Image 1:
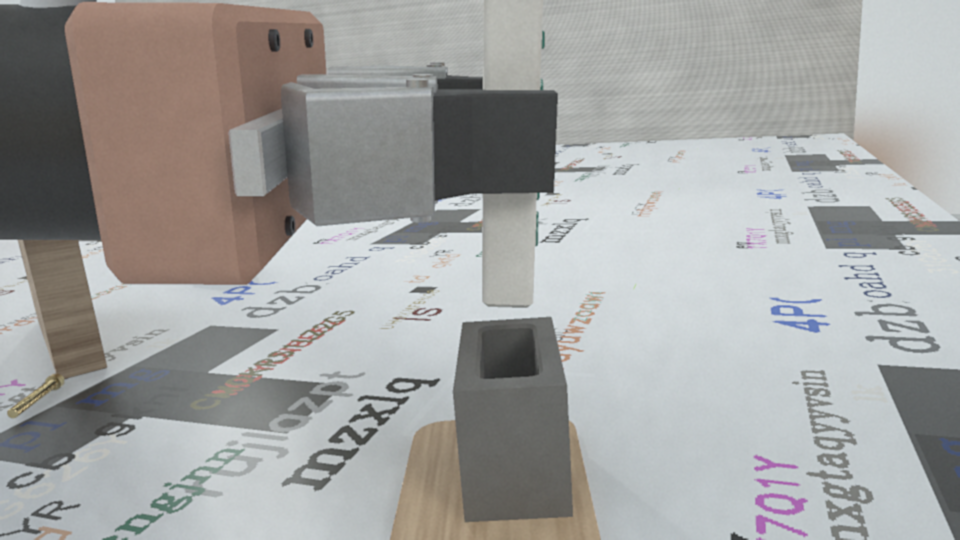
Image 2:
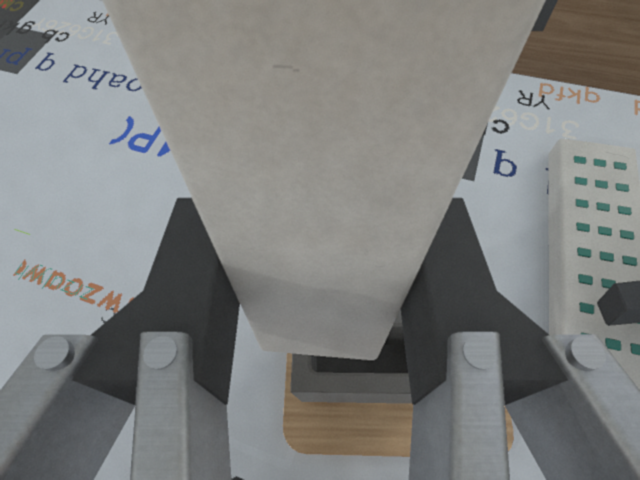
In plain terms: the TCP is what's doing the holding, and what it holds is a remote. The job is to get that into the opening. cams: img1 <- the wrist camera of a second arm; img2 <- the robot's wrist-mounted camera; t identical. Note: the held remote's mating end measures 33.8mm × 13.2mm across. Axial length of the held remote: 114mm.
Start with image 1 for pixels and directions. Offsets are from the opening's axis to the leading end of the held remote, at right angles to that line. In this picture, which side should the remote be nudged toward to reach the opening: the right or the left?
It should be nudged toward the left.
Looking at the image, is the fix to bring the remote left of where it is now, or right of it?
The fix is to bring it left.
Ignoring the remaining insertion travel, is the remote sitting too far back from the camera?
Yes.
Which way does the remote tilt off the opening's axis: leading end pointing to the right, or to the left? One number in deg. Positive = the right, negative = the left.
-5
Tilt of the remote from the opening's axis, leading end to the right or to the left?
Left
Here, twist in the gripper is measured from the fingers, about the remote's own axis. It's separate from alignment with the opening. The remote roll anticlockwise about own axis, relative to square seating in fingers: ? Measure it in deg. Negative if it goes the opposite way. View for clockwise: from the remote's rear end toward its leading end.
-5
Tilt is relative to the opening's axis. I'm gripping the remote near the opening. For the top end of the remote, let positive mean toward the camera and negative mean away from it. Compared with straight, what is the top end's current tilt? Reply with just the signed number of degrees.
3
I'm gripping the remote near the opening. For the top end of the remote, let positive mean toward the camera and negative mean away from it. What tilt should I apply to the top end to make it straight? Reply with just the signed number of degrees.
-3
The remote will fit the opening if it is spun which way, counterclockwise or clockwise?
counterclockwise
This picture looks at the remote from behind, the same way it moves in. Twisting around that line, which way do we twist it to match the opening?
Counterclockwise.
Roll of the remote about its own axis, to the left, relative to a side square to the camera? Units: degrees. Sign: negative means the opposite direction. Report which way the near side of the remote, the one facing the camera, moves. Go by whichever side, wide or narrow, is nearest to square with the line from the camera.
2
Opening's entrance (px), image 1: [508, 348]
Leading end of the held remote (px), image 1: [509, 286]
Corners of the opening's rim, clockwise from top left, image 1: [481, 327], [532, 324], [539, 374], [478, 378]
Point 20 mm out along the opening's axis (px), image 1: [503, 275]
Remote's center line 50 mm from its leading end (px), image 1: [513, 101]
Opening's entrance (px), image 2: [366, 348]
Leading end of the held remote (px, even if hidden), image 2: [319, 334]
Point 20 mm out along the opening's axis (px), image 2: [369, 333]
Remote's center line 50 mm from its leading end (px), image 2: [319, 247]
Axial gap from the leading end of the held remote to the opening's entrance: 12.7 mm
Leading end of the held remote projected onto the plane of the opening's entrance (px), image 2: [322, 343]
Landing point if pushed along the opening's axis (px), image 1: [512, 329]
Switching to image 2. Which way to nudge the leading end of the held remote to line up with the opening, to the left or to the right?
Right
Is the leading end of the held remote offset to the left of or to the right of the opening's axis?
Left
